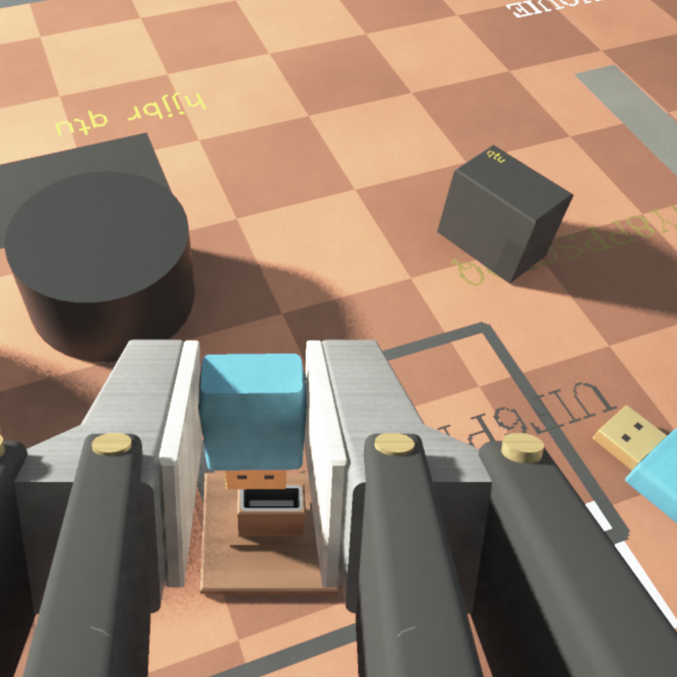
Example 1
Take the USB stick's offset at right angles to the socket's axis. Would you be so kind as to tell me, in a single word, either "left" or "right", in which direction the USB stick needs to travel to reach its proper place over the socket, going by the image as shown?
right
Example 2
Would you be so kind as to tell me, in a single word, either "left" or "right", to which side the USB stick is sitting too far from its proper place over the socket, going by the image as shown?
left
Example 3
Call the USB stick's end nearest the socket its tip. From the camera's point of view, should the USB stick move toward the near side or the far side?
Toward the far side.
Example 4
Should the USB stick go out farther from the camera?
Yes
